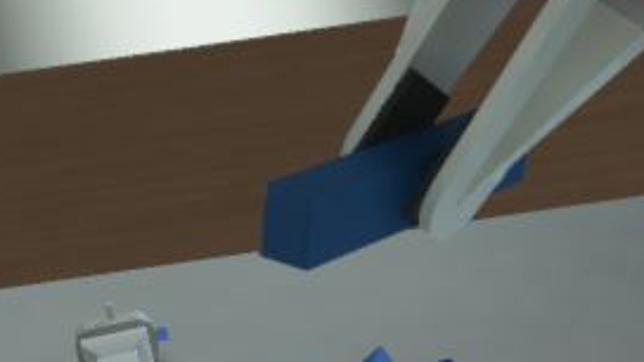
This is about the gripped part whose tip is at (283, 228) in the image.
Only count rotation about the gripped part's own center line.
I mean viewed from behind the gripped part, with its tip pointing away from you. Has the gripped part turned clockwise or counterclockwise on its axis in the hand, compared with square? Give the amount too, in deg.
18° clockwise
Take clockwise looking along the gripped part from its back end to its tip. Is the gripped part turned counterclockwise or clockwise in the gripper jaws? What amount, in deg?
18° clockwise
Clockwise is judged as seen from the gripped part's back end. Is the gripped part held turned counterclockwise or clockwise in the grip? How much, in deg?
18° clockwise
